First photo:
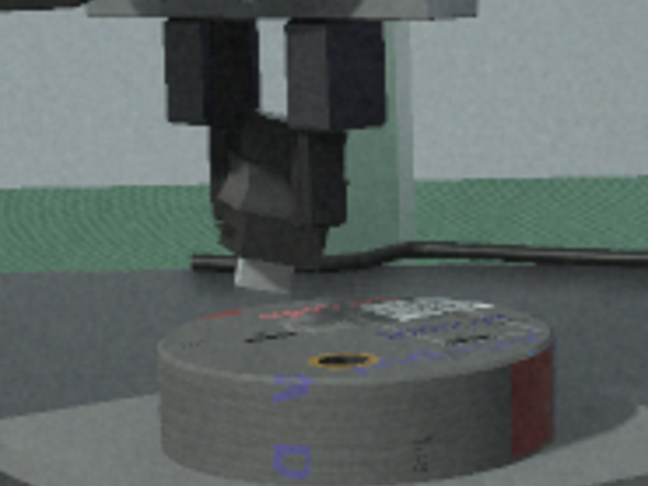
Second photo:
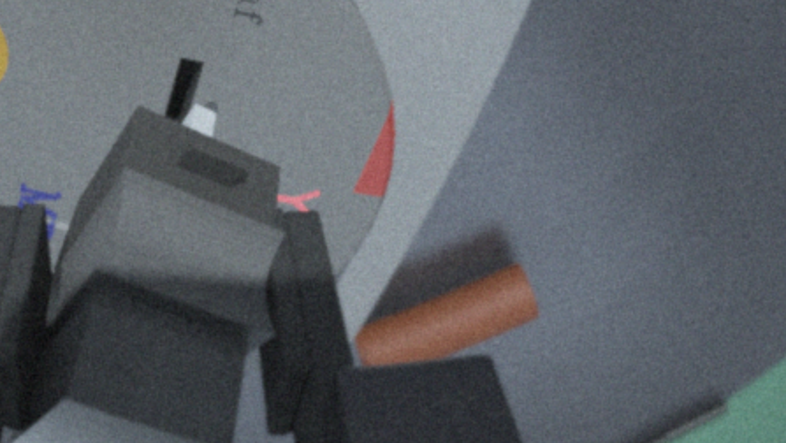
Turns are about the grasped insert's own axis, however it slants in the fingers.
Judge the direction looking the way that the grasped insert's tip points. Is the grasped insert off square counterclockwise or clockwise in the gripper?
clockwise
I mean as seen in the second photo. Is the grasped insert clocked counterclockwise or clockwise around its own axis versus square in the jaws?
clockwise
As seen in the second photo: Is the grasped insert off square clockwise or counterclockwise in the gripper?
clockwise
